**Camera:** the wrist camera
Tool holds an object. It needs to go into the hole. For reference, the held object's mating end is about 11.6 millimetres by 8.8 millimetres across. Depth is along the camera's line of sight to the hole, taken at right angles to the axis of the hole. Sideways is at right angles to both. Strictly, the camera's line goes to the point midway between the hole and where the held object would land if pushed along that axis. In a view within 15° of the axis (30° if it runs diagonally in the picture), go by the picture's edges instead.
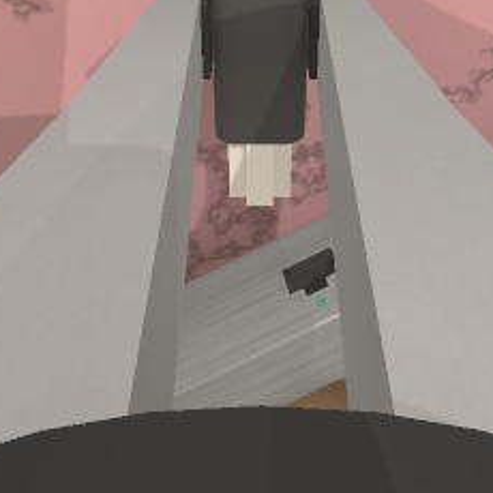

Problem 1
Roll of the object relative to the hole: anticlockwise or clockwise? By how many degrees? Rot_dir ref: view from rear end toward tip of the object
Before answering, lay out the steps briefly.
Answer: Across its tip, its midline runs from x=230, y=186 to x=289, y=186
Matched to the hole, that would run from x=230, y=190 to x=288, y=182
So it's rolled about 12° clockwise
So: clockwise, 12 degrees
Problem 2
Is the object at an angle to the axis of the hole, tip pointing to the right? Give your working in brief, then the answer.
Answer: Tip at x=259, y=186
30 mm back along its center line: x=260, y=56
If it were straight, that would be at x=192, y=77
The difference has a component of 69.0 px to the right
At about 5.68 px/mm, that's 69.0 / 5.68 = 12.1 mm
Its rear end leans asin(12.1 / 30) = 24° that way, so its tip points to the left
So: no
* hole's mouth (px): x=310, y=270
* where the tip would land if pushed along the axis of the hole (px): x=313, y=272
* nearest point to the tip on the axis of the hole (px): x=256, y=184
